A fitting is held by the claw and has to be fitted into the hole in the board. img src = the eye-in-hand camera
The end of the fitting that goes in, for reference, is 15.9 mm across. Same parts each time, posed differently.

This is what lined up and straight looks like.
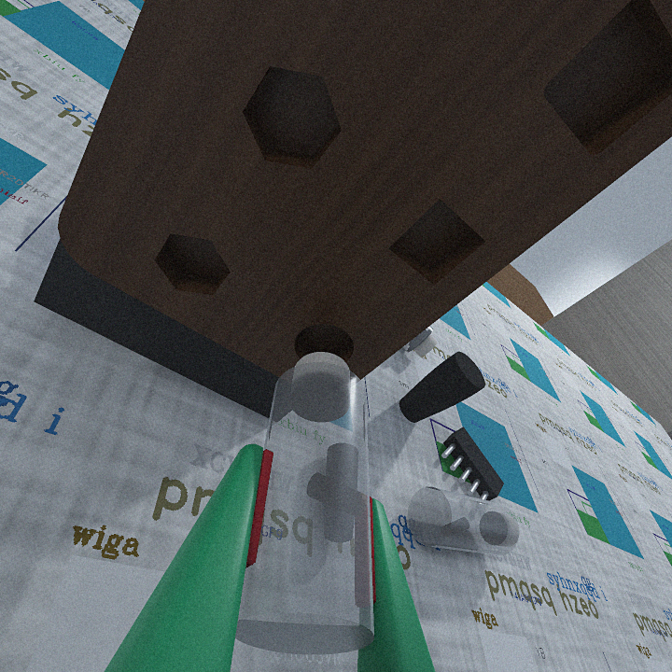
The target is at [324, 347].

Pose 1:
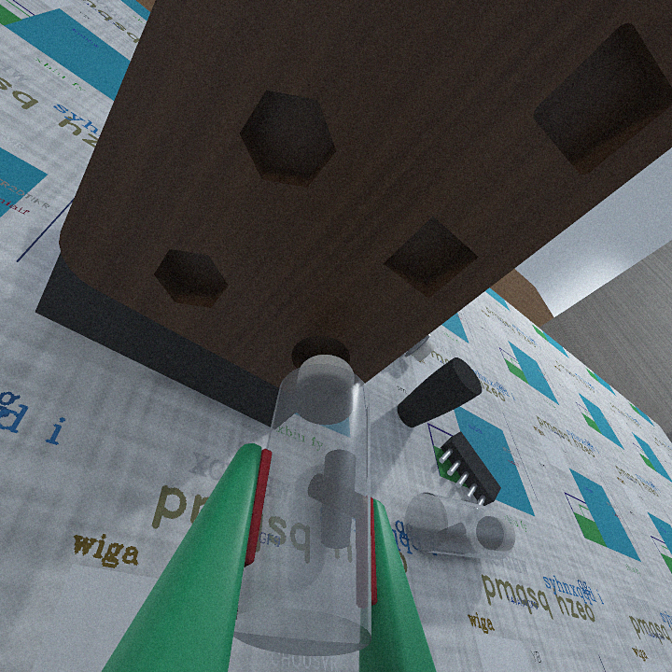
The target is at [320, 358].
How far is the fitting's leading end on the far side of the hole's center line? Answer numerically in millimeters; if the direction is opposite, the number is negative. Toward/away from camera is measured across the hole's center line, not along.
-2.9
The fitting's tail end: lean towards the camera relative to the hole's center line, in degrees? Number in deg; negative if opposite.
1.4
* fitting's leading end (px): [326, 374]
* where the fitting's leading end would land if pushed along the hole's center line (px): [327, 351]

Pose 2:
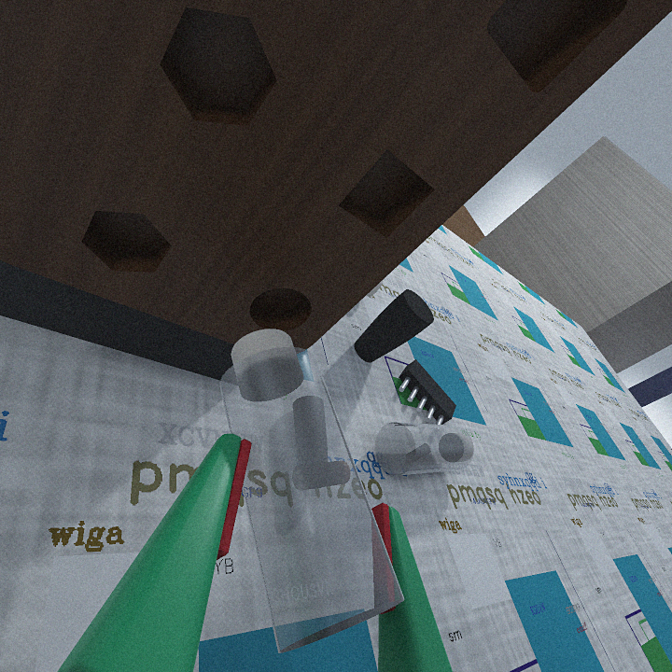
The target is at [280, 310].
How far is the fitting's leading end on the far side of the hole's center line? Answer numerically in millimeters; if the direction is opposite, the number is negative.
-4.7
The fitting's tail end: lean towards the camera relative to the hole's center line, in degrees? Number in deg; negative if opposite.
-7.9
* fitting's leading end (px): [261, 346]
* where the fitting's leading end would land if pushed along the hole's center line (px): [259, 300]

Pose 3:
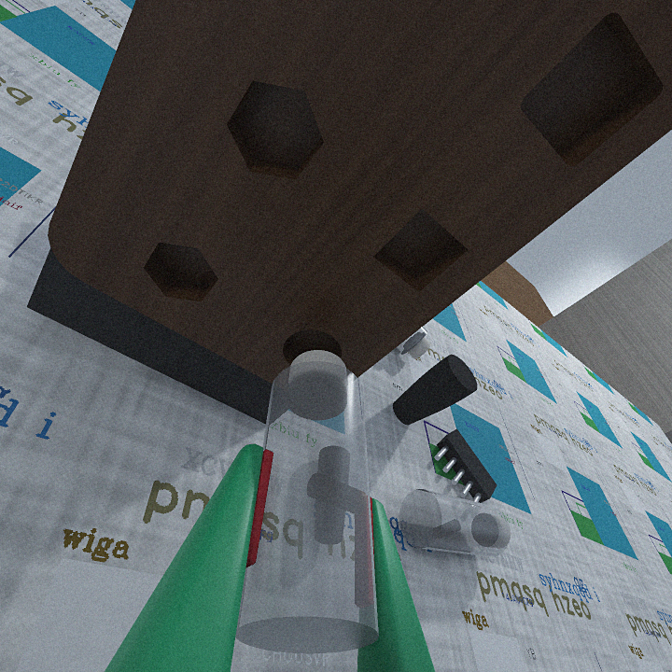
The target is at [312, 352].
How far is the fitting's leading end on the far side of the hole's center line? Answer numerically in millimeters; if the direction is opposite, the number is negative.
-3.5
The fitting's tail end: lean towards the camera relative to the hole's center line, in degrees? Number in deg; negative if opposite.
-1.2
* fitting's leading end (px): [318, 369]
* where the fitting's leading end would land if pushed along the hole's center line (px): [320, 344]

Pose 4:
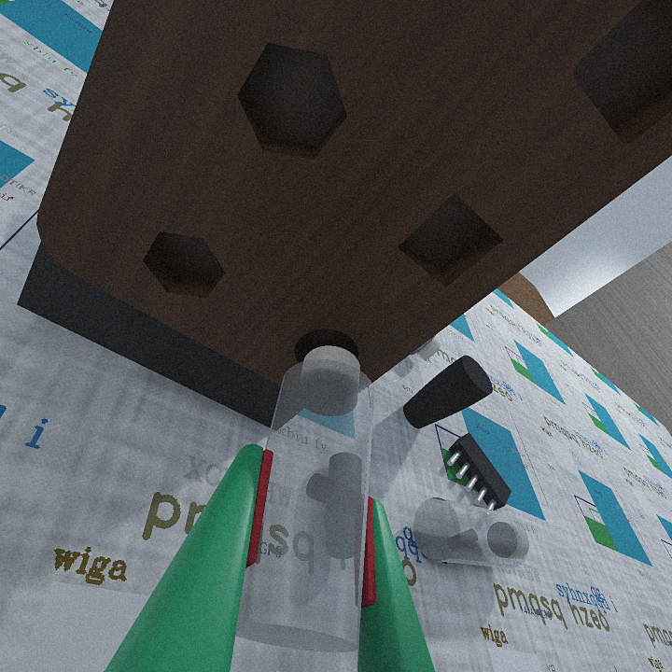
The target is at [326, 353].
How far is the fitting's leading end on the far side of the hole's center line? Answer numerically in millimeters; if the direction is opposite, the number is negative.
1.1
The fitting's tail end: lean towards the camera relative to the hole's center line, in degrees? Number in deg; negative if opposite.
-5.8
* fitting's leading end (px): [332, 364]
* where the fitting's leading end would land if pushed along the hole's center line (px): [332, 356]

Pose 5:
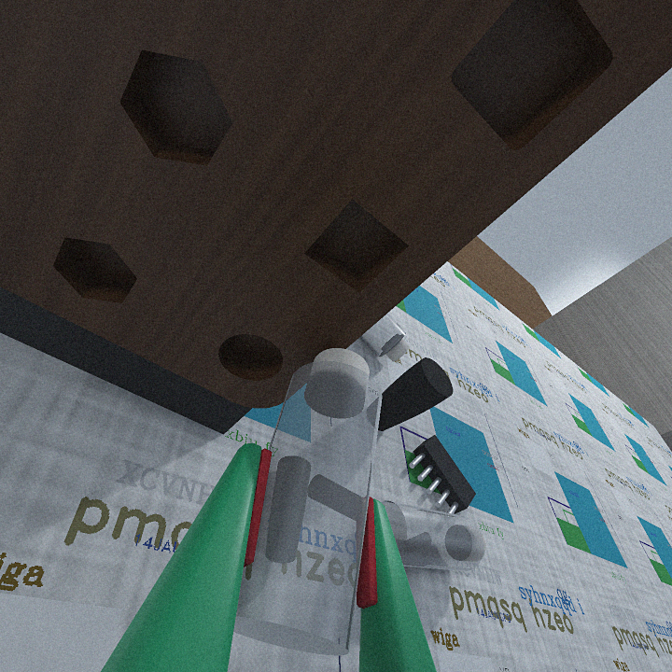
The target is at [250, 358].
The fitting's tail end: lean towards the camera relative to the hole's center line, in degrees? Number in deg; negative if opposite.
-6.4
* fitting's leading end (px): [341, 366]
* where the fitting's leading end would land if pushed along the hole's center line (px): [341, 362]

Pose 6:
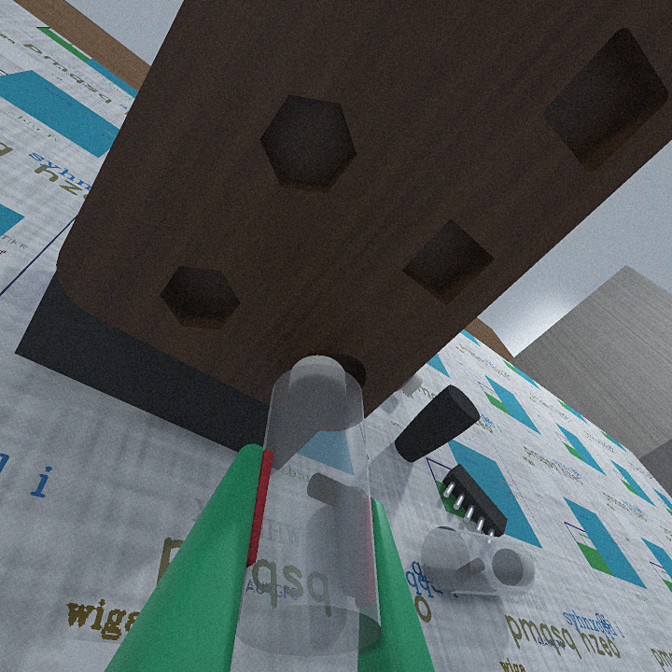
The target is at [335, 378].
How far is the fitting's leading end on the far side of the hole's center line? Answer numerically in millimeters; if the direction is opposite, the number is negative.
-2.6
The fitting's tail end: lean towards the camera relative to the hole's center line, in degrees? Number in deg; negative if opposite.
-4.4
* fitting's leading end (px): [318, 375]
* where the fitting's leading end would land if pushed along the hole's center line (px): [317, 373]

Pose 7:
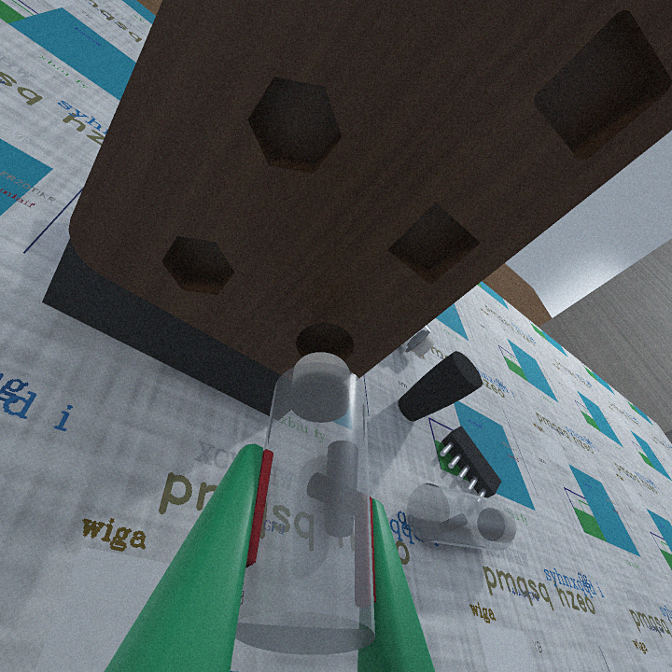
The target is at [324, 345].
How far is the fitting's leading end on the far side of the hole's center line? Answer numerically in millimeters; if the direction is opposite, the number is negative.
-2.0
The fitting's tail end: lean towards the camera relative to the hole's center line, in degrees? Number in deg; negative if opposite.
0.0
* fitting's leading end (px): [321, 371]
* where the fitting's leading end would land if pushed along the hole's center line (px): [323, 340]
